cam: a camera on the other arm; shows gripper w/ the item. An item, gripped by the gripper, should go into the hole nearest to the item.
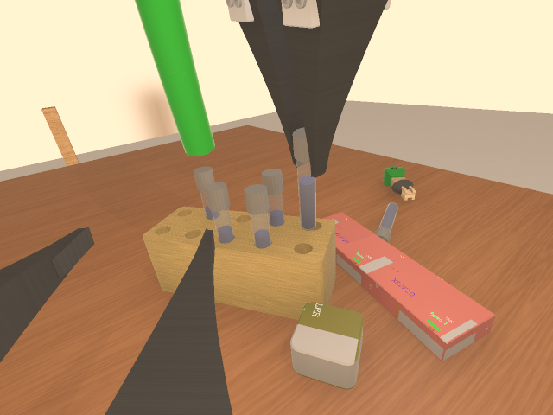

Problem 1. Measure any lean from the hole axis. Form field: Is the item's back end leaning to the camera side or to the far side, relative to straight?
The back end leans 14° to the camera side.

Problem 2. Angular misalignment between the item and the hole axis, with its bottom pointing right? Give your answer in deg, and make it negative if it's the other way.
-1

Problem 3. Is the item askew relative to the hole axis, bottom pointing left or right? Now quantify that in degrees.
1° left
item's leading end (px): [308, 225]
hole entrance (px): [313, 225]
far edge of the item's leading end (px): [308, 220]
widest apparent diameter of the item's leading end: 14 px
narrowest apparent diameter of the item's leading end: 10 px
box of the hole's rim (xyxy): [305, 221, 321, 230]
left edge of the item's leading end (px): [301, 225]
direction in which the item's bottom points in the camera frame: [0.09, 0.75, 0.65]
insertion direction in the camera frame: [0.09, 0.89, 0.45]
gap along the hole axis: 1.3 mm
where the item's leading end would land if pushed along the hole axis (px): [308, 227]
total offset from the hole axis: 4.1 mm
